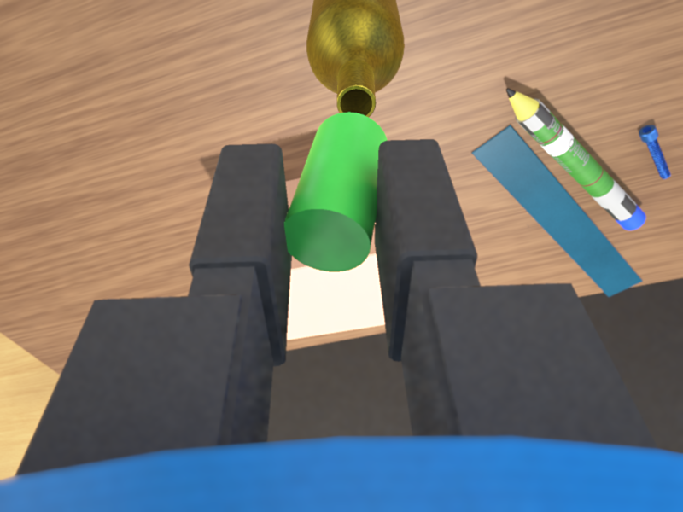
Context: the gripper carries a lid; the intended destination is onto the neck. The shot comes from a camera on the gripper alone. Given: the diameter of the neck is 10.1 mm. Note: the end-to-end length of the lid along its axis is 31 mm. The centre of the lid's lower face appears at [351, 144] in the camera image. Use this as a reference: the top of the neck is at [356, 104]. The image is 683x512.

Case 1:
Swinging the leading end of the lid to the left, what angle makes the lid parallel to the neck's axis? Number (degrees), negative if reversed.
+9
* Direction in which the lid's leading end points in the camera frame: [0.17, -0.72, 0.67]
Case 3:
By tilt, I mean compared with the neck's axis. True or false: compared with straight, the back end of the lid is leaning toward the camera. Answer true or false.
false
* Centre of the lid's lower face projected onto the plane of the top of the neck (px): [351, 103]
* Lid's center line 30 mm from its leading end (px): [326, 238]
